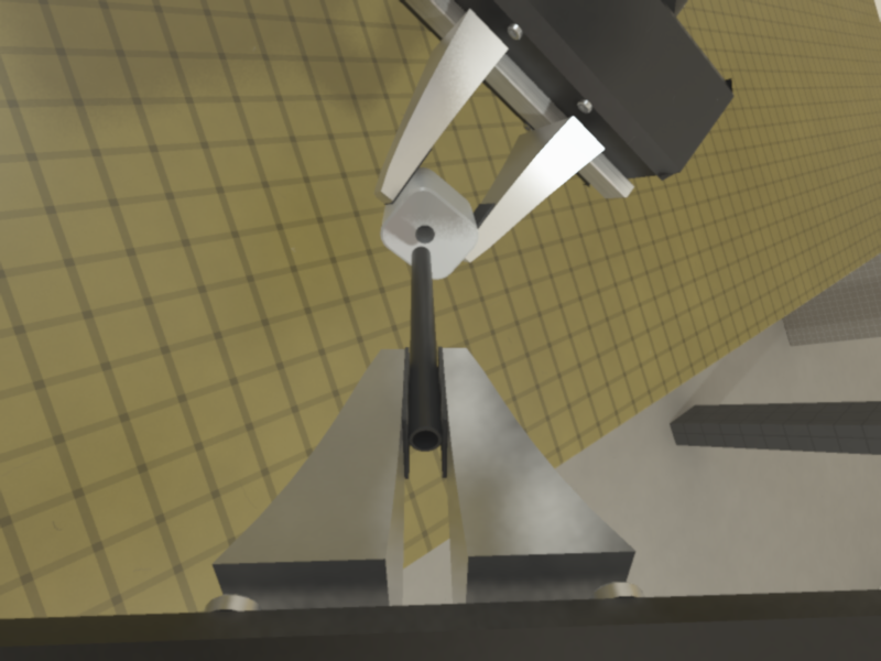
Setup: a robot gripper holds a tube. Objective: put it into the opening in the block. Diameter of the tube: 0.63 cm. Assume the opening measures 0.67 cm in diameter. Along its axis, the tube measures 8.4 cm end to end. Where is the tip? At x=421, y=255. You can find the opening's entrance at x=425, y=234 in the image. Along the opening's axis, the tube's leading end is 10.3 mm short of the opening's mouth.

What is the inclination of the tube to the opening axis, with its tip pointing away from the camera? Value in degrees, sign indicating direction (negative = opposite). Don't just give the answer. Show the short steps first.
If it were straight, the tube would be seen about 23° from end-on
It's seen about 23° from end-on
Its tail end leans 23 - 23 = 0°
Final answer: 0
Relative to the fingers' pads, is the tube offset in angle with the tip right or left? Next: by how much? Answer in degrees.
0°
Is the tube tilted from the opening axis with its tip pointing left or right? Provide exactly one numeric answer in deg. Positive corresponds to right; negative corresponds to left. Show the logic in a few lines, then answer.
Tip at x=421, y=255
50 mm back along its center line: x=423, y=338
If it were straight, that would be at x=421, y=336
The difference has a component of 1.1 px right
At about 4.17 px/mm, that's 1.1 / 4.17 = 0.3 mm
Its tail end leans asin(0.3 / 50) = 0° that way
Final answer: 0
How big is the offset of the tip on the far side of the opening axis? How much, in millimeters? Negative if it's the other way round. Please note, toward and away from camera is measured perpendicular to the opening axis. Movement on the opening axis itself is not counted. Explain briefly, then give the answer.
Tip at x=421, y=255, opening at x=425, y=234
Gap along the axis ≈ 10.3 mm
Pushed straight in, it lands at x=421, y=243
Its miss has a component of 9.0 px away from the camera
Scale that way ≈ 2.79 px/mm
Offset = 9.0 / 2.79 = 3.2 mm
Final answer: 3.2
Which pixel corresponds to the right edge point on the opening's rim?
x=434, y=234
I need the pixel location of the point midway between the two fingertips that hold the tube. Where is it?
x=424, y=374
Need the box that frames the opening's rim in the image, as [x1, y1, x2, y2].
[415, 225, 434, 243]
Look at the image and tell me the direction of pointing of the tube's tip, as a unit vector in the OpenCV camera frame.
[-0.04, -0.53, 0.85]
